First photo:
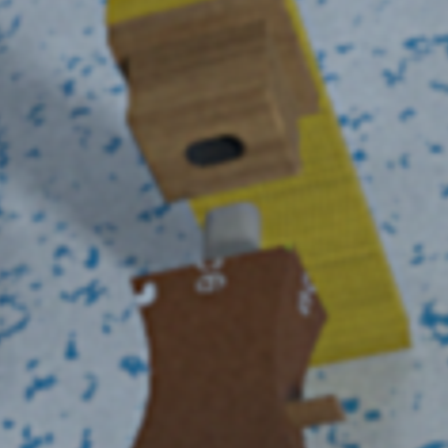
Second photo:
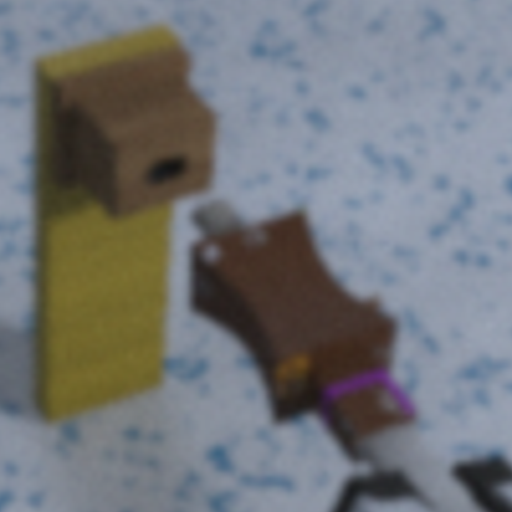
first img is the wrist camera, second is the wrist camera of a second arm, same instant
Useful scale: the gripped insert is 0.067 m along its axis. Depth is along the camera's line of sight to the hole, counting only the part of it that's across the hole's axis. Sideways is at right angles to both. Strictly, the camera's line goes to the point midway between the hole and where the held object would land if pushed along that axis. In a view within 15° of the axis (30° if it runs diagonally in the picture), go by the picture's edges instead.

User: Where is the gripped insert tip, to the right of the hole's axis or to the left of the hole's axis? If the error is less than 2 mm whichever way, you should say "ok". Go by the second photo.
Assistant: ok

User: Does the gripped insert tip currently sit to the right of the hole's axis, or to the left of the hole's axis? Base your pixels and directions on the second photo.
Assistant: right

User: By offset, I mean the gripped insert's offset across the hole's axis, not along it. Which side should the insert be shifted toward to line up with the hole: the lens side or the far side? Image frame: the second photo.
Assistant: the lens side

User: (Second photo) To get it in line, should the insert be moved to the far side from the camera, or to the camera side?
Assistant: To the camera side, 2 mm.

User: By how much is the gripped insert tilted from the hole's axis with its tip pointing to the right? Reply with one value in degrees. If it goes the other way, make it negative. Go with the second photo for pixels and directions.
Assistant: 2

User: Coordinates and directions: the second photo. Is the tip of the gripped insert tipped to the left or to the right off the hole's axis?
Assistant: right
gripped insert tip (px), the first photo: [232, 215]
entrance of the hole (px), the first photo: [215, 151]
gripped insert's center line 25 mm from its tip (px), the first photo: [224, 437]
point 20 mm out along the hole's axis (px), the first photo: [215, 305]
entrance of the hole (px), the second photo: [166, 170]
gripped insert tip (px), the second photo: [209, 210]
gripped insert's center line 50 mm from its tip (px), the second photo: [417, 478]
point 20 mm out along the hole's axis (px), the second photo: [245, 261]
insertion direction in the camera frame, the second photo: [-0.44, -0.62, 0.65]
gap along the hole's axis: 0.009 m
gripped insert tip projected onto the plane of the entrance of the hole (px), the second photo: [176, 172]
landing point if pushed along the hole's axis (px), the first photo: [231, 153]
